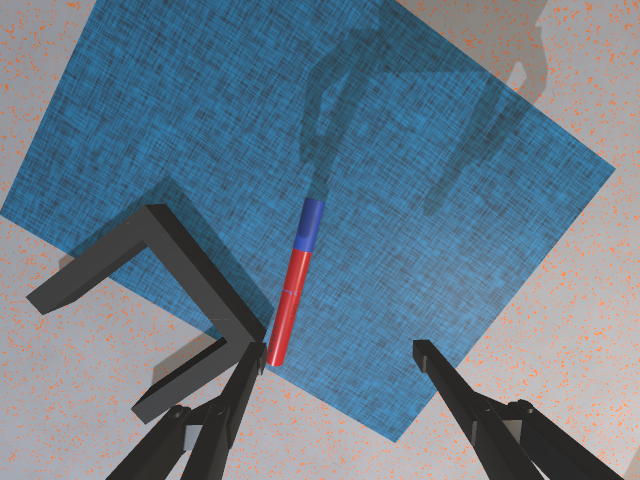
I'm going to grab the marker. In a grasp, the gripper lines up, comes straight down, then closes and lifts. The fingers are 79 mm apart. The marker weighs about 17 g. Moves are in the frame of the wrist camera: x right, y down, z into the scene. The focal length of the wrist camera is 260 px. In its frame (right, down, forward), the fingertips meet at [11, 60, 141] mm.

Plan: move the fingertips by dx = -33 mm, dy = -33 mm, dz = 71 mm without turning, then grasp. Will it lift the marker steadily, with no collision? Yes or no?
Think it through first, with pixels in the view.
Open fingertips: [244, 272] and [341, 271]
Their height above the table: 6 mm
Way in: clear.
The fingers overlap it by 10 mm from their tips.
Width at the pads: 17 mm
Once gripped, the pads press on it about 5° from head-on.
Weight: about 17 g
Center of mass: [293, 283], 10 mm horizontally from the middle of where it's gripped
The pads can hold that.
Answer: Yes

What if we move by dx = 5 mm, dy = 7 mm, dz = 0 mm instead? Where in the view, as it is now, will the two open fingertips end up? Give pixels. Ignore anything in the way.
[275, 362] and [420, 360]

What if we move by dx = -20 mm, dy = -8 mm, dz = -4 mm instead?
[228, 339] and [377, 337]

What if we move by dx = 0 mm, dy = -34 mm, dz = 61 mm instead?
[283, 272] and [384, 271]

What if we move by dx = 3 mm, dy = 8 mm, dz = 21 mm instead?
[279, 349] and [405, 347]

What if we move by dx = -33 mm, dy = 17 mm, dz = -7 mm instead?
[200, 389] and [353, 387]

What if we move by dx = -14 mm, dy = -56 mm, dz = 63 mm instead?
[266, 245] and [366, 244]

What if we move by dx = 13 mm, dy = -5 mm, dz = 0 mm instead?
[290, 341] and [435, 339]

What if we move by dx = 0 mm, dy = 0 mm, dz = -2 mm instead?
[266, 351] and [413, 349]
